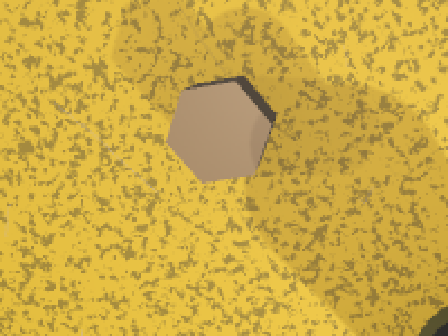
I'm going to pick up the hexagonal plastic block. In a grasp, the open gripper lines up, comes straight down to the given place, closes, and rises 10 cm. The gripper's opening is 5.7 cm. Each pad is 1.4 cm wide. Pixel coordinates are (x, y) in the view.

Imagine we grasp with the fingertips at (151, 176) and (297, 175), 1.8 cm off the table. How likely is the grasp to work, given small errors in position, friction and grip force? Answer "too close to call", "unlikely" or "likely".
too close to call
